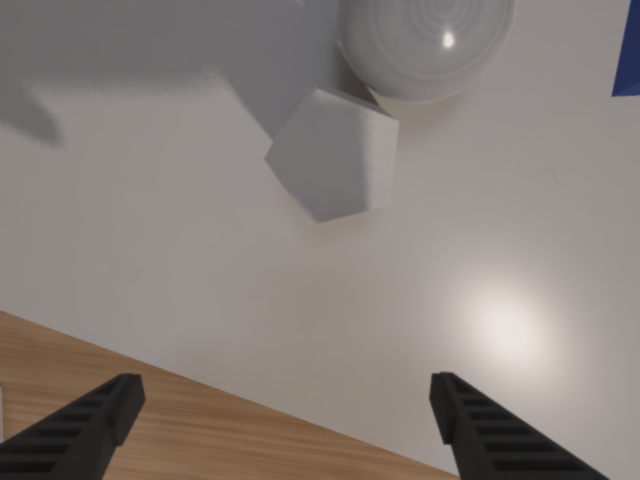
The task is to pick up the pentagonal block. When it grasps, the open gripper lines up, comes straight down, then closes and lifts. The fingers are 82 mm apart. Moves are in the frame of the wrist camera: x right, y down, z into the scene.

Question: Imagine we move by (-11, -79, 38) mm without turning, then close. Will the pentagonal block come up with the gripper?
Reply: No

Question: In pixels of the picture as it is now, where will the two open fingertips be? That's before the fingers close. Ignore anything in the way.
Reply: (155, 142) and (373, 141)
